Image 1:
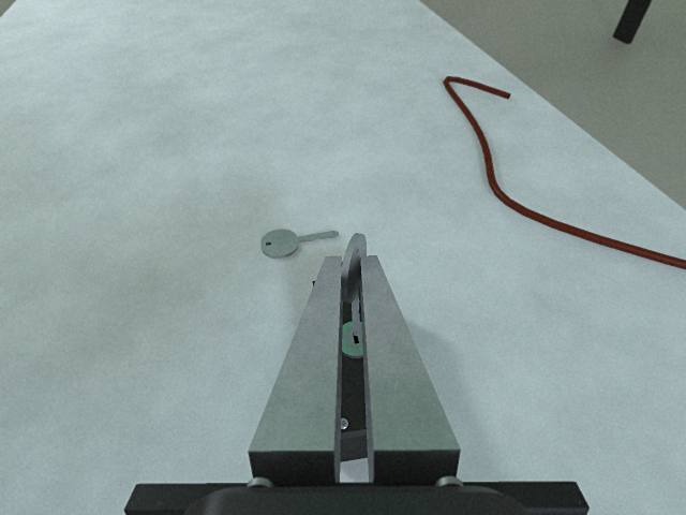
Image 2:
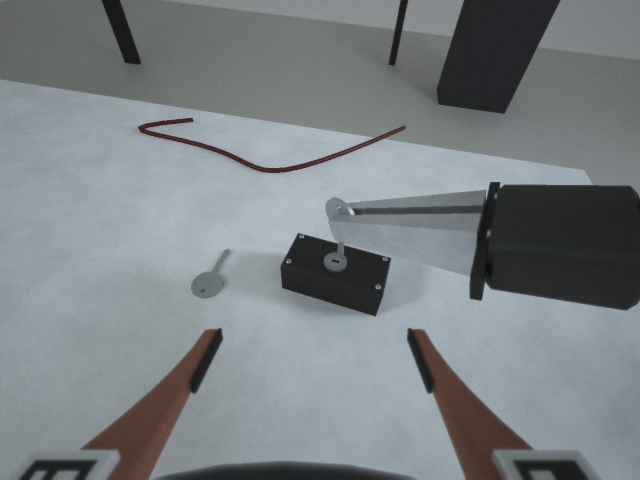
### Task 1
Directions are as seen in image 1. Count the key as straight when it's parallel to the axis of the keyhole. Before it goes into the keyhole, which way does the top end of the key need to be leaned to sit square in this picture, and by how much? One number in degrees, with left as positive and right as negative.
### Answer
-3°

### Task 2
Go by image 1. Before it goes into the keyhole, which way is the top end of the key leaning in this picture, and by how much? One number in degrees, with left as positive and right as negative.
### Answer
3°

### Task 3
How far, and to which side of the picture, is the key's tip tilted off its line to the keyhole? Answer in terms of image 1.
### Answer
3° to the right

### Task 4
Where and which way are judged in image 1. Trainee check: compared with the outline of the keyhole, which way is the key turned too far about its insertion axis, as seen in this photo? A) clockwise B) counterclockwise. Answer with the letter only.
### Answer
A

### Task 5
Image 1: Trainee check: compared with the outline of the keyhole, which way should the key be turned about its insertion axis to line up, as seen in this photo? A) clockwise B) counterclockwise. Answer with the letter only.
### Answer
B

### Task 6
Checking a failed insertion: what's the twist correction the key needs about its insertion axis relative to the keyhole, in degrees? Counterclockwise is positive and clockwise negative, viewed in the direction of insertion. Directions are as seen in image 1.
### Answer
26°

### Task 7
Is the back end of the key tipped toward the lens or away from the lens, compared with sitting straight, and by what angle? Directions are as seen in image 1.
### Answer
Away from the lens, 5°

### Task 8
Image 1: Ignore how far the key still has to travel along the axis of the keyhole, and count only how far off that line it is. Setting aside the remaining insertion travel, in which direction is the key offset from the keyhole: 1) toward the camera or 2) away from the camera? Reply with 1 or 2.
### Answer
1

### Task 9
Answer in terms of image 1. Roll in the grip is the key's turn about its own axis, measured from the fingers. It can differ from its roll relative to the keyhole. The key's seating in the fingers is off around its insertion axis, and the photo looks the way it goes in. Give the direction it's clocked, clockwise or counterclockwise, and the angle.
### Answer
clockwise, 18°

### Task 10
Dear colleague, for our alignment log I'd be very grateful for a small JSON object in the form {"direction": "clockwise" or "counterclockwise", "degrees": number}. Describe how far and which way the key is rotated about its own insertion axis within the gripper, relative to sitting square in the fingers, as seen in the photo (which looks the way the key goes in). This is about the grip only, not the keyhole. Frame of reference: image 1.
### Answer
{"direction": "clockwise", "degrees": 18}

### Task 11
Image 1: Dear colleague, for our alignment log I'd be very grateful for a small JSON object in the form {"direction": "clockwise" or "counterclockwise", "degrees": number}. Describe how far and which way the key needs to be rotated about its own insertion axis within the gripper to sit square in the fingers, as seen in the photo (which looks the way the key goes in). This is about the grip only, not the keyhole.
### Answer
{"direction": "counterclockwise", "degrees": 18}
